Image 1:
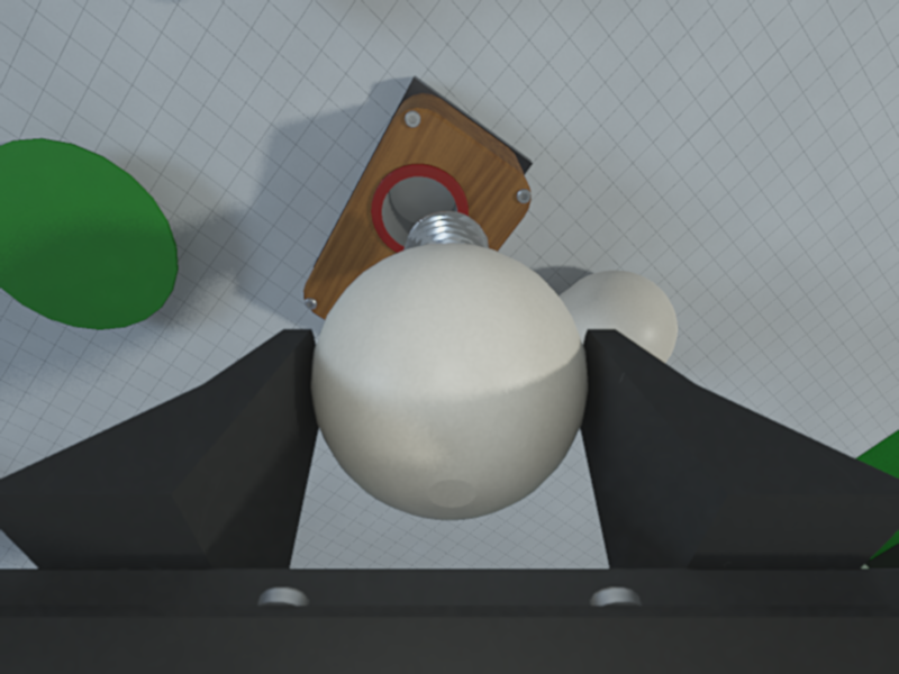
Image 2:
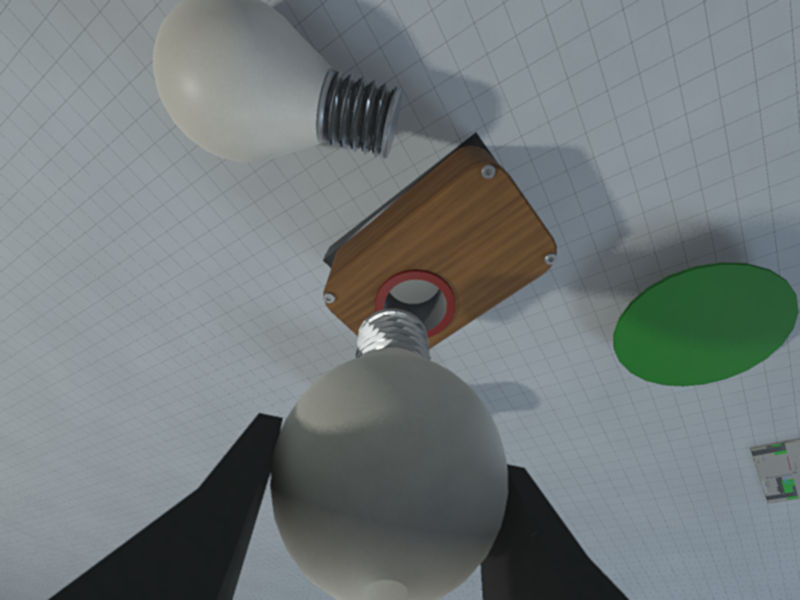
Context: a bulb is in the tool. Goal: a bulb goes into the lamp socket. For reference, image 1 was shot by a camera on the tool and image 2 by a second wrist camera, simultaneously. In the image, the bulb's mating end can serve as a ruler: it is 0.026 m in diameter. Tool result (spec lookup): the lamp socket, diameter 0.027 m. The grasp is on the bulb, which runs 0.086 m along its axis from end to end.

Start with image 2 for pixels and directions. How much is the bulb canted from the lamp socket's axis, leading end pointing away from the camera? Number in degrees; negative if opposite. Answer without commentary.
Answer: 3.0
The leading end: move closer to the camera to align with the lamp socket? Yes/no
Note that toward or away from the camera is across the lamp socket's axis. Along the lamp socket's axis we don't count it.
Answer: no
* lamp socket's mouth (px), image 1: (419, 215)
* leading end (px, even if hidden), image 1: (446, 248)
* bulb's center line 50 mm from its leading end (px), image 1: (448, 351)
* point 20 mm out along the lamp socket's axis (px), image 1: (416, 237)
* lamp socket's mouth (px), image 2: (415, 307)
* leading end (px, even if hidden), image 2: (393, 337)
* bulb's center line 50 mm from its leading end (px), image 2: (390, 440)
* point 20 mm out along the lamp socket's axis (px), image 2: (416, 334)
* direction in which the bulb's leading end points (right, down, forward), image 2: [0.00, -0.46, 0.89]
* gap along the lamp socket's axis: 27.0 mm
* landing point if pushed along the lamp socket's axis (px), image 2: (394, 300)
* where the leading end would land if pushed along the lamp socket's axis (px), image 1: (447, 217)
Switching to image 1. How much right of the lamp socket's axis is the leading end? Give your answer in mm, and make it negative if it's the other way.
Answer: 9.7
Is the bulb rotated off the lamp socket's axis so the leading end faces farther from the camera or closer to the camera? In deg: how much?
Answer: closer, 2.7°
